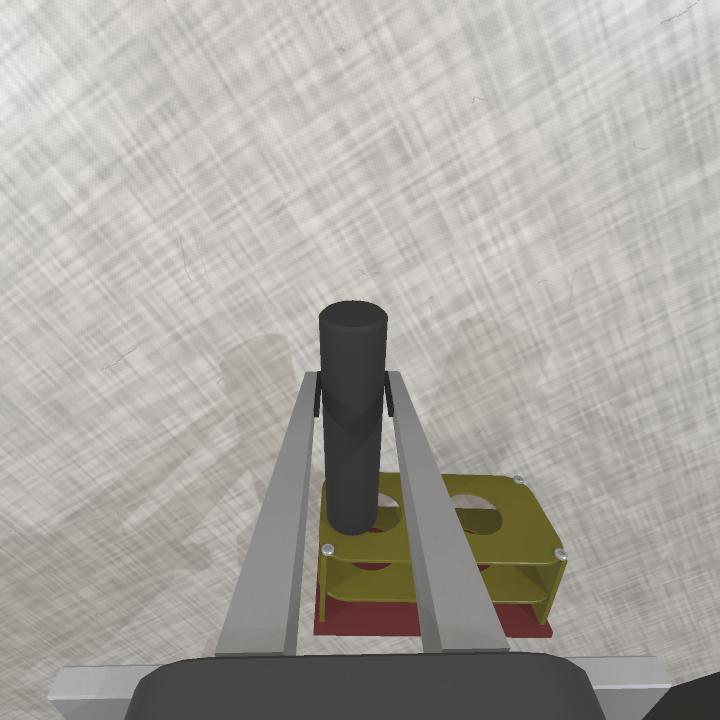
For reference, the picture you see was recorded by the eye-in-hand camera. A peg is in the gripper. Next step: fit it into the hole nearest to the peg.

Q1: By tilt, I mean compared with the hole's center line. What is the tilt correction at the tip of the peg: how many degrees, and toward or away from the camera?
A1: 8° toward the camera
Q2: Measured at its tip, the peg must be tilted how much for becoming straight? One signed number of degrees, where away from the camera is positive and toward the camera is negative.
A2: -8°
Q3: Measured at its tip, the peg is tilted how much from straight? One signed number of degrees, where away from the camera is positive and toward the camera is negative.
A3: +8°
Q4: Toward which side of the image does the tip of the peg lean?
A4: Right
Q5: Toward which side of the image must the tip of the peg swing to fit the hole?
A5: Left
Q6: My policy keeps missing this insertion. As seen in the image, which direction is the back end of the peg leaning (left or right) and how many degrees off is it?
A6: Left, 2 degrees
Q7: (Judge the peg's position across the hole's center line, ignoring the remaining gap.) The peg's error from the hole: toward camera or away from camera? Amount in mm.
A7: Toward camera, 8.1 mm.
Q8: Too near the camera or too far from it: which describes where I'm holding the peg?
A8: Too near the camera.
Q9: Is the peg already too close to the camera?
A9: Yes
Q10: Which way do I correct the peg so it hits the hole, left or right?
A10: right
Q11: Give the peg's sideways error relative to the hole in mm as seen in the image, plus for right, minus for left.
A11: -12.5 mm
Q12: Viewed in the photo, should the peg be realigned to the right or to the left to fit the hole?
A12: Right
